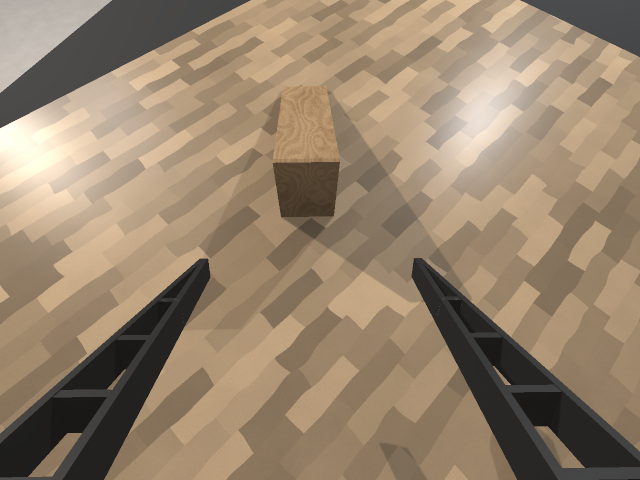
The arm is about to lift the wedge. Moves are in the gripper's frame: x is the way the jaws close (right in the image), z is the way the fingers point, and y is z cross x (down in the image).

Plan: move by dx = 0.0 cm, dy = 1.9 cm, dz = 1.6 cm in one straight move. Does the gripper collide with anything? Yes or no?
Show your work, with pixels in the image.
Path of the gripper's tip: [311, 267] to [311, 290]
Height above the table: 5.2 cm to 2.6 cm
Nothing is in the way.
Answer: No

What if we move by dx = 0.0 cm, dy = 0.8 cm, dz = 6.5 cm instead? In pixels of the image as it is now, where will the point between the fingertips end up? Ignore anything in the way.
[311, 225]

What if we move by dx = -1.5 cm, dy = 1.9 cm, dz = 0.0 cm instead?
[271, 311]

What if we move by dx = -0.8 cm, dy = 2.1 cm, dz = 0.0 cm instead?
[291, 317]

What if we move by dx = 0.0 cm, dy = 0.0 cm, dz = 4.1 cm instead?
[311, 226]

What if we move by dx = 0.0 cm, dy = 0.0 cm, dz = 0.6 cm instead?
[311, 259]
